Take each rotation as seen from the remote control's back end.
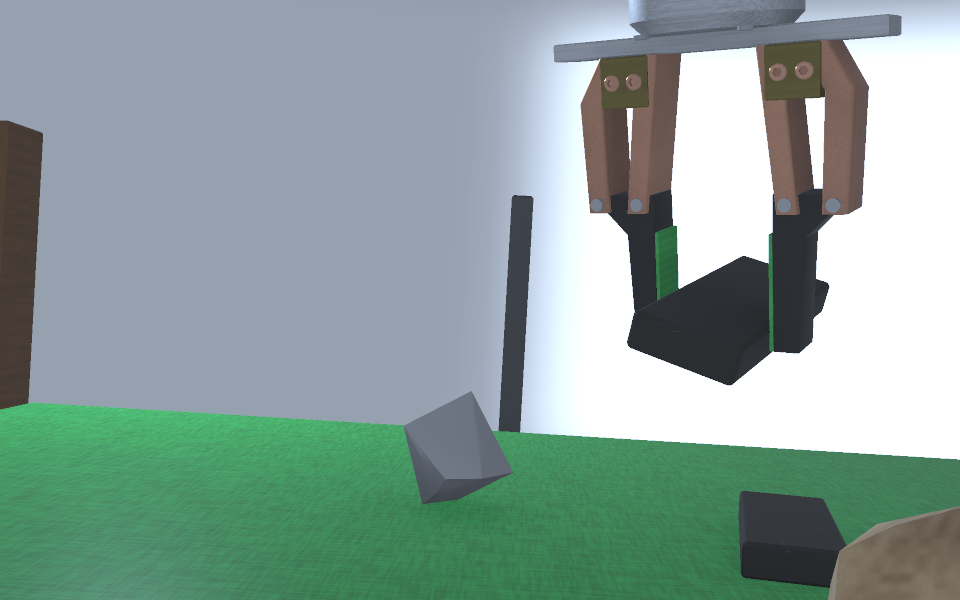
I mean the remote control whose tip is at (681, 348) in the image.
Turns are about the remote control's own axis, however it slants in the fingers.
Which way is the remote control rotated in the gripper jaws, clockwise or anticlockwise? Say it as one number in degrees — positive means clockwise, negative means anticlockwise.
-16

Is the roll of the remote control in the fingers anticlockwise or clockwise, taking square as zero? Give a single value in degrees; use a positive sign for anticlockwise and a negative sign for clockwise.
16
